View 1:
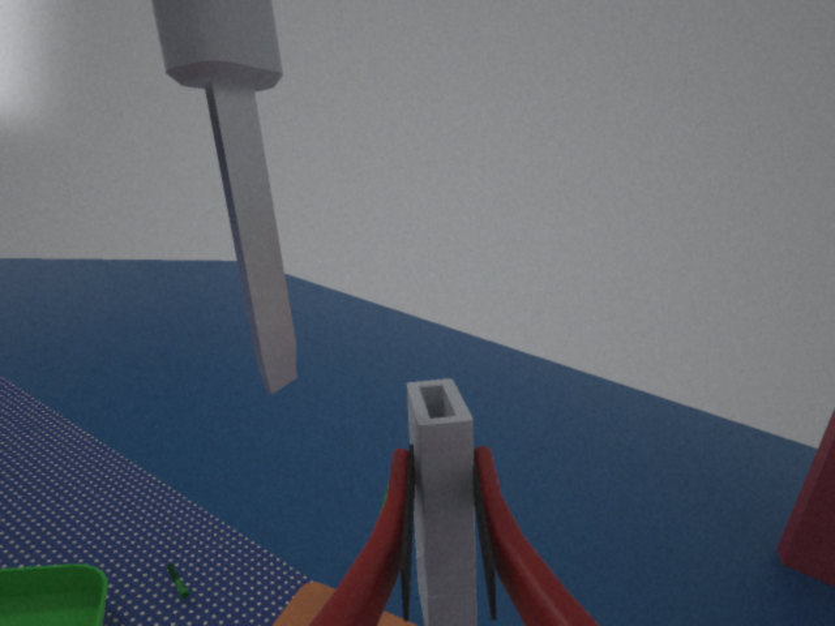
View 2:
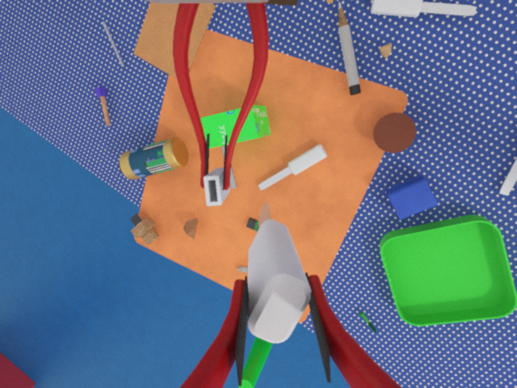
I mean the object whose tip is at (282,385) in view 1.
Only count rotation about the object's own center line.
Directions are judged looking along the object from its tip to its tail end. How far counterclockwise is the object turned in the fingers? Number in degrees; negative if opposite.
+31

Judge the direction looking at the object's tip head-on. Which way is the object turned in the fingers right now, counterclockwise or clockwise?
Counterclockwise

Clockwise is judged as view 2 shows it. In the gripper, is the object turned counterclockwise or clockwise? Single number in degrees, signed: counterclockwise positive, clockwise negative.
-31
